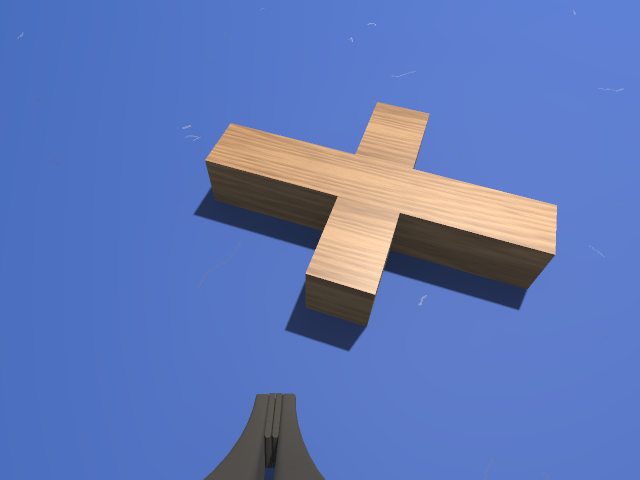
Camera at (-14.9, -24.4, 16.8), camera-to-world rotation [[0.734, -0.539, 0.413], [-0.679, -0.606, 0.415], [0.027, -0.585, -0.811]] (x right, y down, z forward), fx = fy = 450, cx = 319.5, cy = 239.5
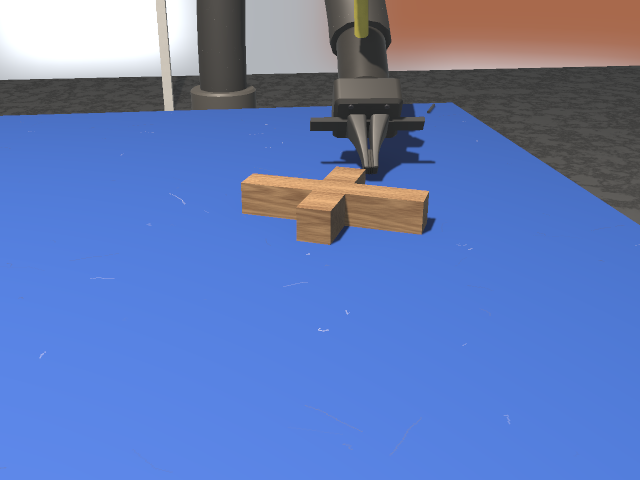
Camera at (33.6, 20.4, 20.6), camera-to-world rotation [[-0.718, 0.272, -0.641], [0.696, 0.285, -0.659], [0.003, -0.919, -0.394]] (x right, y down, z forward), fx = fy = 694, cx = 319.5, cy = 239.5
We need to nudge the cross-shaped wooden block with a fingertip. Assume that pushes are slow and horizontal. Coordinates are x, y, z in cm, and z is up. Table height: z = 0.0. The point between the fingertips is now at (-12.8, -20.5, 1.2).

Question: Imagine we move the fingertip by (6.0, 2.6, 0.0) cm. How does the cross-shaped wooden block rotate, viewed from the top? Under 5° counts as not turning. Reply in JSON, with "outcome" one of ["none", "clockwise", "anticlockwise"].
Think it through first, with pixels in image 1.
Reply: The push goes from (276, 407) to (348, 259).
In image 1, it goes mostly up.
The center of mass is at (372, 202).
The push's line passes through the center of mass.
Pushing up, through the center of mass, slides it with almost no turn.
Answer: {"outcome": "none"}

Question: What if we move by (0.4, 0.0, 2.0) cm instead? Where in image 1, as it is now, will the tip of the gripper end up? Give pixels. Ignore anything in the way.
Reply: (282, 380)

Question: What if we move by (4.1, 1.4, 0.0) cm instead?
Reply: (335, 306)

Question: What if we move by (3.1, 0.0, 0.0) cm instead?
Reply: (341, 348)
